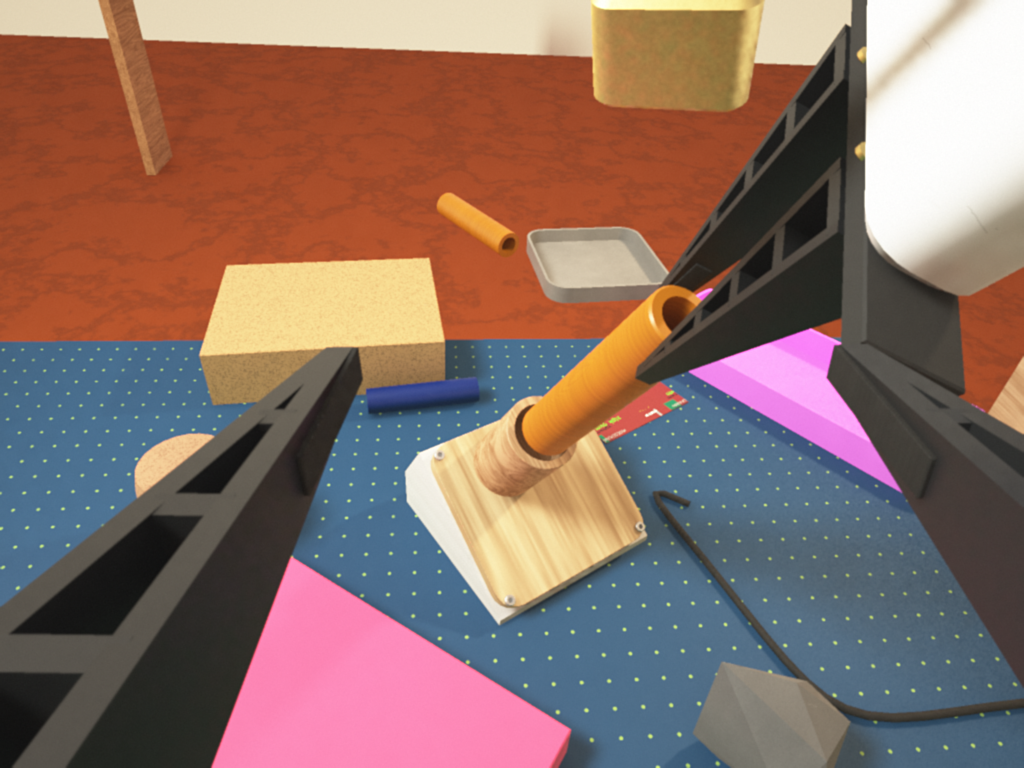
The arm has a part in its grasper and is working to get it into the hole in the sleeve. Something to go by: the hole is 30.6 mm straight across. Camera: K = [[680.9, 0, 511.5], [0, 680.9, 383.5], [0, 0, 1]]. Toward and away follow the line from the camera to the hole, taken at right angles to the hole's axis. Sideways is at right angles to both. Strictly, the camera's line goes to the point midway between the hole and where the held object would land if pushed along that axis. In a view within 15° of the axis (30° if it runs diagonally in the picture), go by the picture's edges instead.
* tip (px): (547, 430)
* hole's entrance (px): (542, 431)
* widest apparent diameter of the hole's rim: 61 px
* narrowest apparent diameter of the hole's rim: 52 px
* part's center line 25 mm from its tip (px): (568, 412)
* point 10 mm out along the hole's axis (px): (550, 425)
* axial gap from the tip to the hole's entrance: 7.1 mm
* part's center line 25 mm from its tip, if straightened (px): (568, 412)
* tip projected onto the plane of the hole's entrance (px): (541, 434)
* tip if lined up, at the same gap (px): (548, 427)

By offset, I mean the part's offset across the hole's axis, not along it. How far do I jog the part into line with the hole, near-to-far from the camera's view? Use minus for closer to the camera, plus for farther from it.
+1.6 mm

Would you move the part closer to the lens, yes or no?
No
